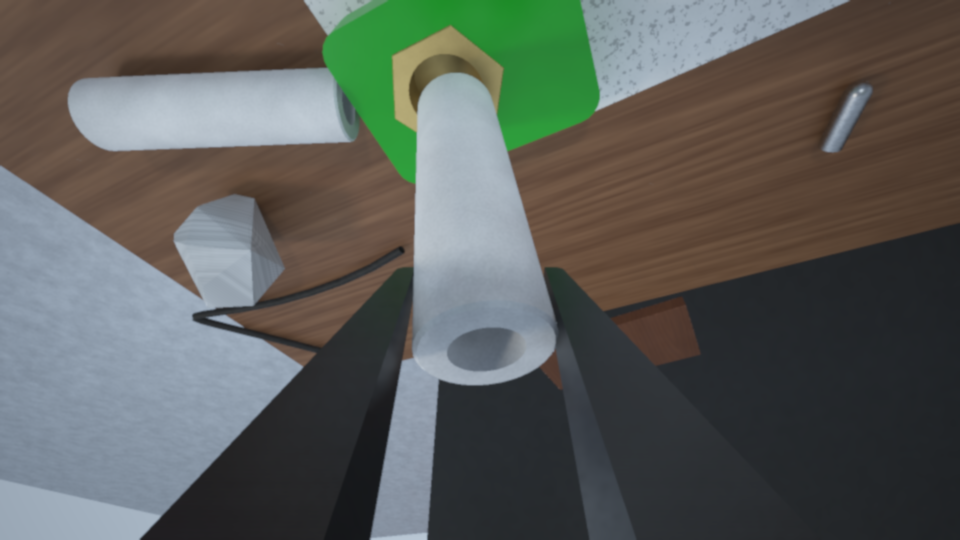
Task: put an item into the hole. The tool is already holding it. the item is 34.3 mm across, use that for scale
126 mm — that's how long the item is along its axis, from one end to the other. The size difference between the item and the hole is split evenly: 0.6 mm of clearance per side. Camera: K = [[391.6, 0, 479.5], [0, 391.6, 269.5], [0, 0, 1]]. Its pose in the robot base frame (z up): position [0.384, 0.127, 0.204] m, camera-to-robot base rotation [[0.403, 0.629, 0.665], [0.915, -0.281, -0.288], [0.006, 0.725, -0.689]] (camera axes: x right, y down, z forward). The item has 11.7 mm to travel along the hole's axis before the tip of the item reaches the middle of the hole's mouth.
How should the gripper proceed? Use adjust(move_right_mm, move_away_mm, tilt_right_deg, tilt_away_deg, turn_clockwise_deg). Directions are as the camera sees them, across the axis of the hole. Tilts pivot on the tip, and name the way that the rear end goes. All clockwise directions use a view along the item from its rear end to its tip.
adjust(-5.0, -2.4, -5, 1, 0)

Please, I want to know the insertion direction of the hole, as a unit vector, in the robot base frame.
[0.00, 0.00, -1.00]

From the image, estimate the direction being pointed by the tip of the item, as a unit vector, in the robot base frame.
[-0.03, -0.09, -1.00]

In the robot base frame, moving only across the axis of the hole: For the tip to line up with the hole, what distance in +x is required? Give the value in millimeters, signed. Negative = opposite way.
-4.7

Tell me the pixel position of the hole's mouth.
(446, 95)

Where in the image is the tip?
(456, 112)

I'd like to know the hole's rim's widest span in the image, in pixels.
79

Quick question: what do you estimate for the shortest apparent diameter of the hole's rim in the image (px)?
74

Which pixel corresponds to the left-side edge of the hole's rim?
(408, 89)

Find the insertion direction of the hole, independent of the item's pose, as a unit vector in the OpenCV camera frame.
[-0.01, -0.72, 0.69]

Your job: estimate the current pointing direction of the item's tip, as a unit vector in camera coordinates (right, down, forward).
[-0.10, -0.72, 0.69]

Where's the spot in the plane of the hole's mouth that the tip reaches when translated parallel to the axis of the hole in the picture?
(456, 101)

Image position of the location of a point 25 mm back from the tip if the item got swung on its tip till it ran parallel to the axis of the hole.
(453, 140)

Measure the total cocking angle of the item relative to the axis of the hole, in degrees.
5.4
